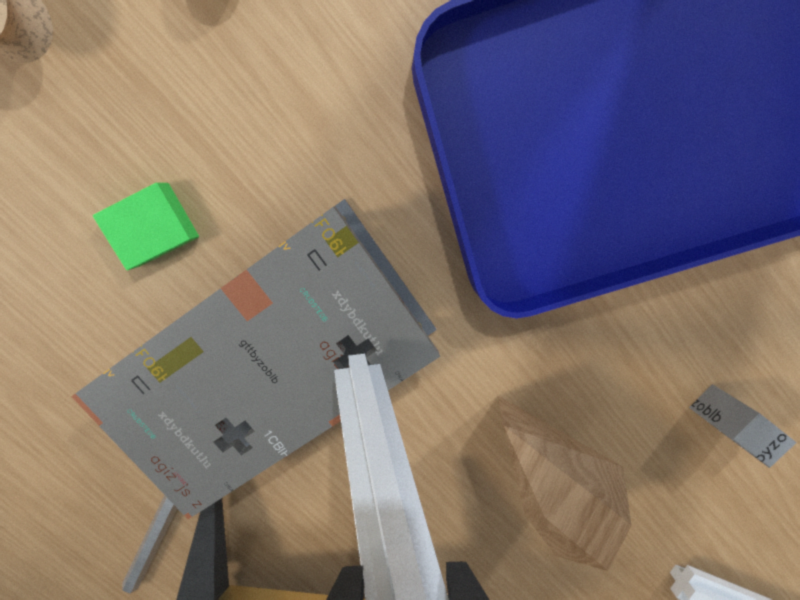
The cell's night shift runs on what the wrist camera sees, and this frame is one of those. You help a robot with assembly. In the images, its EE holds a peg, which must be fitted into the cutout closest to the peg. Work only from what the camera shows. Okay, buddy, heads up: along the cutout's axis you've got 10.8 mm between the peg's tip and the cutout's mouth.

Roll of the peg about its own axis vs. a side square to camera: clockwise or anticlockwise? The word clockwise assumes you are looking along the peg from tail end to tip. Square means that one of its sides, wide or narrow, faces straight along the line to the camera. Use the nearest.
Clockwise
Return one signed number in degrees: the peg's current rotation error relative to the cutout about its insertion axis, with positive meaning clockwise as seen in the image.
33
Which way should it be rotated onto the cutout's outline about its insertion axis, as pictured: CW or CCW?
CCW
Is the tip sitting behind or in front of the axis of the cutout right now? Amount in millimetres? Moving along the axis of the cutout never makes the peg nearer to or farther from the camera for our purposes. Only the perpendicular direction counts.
Behind, 2 mm
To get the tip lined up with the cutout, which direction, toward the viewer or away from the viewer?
Toward
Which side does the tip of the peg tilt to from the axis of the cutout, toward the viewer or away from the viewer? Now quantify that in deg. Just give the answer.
Toward, 12°
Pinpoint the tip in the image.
[357, 373]
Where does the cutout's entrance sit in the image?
[355, 356]
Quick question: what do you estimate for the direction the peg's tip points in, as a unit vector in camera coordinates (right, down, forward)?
[-0.20, -0.46, 0.86]
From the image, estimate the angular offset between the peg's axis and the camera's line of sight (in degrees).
38°
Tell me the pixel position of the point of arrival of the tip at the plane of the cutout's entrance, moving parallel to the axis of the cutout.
[359, 362]
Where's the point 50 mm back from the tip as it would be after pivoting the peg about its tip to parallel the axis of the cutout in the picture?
[343, 447]
